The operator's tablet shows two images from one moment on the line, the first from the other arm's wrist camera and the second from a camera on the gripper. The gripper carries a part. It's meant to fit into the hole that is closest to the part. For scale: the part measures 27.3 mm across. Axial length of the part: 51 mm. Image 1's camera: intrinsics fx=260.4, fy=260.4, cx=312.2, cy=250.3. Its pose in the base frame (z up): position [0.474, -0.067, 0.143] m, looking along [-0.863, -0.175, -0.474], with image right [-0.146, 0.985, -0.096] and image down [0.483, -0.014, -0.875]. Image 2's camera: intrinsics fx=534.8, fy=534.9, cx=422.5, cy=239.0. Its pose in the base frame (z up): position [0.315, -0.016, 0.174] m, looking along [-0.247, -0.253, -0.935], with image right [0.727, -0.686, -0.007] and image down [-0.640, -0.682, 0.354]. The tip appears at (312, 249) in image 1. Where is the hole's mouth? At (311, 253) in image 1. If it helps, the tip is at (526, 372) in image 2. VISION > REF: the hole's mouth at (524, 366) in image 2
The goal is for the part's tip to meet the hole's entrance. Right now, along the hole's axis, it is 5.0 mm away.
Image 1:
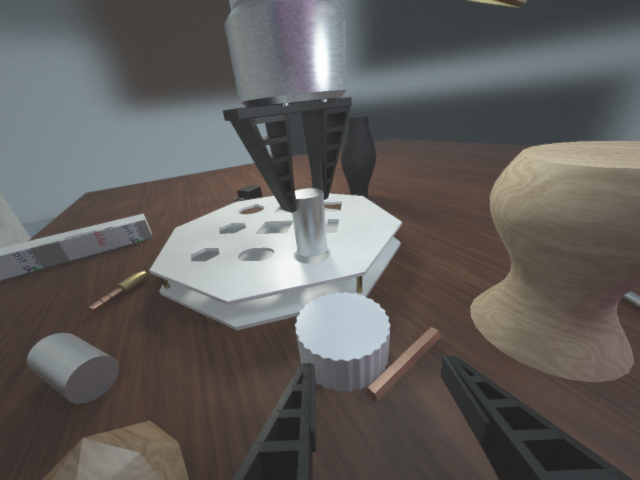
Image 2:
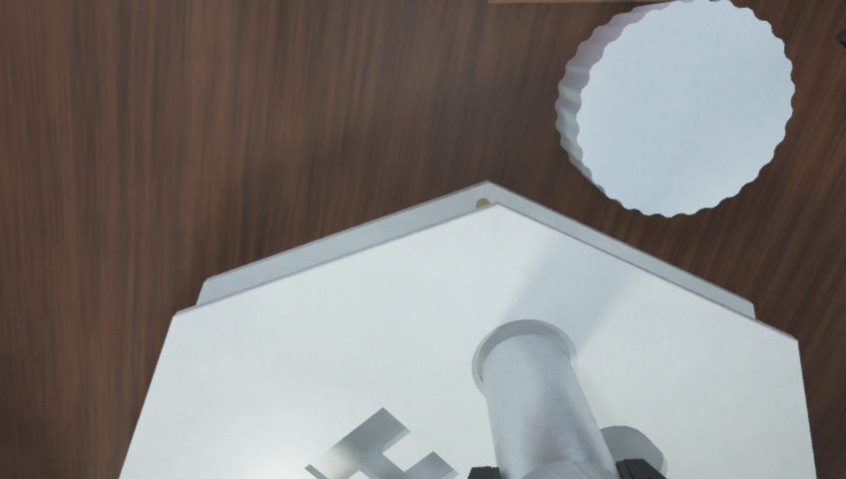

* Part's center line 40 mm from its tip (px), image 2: (555, 470)
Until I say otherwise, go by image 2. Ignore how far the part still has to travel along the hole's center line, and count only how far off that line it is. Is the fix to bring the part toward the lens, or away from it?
Away from the lens, 1 mm.
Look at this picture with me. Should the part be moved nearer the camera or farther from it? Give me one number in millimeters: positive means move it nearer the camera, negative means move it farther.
-1 mm
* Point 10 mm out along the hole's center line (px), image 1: (310, 244)
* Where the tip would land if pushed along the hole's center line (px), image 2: (523, 363)
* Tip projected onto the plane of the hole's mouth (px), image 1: (312, 253)
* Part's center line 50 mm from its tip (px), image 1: (306, 194)
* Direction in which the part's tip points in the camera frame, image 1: [0.10, 0.88, 0.47]
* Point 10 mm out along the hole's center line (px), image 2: (530, 385)
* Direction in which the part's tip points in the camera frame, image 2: [0.01, -0.35, 0.94]
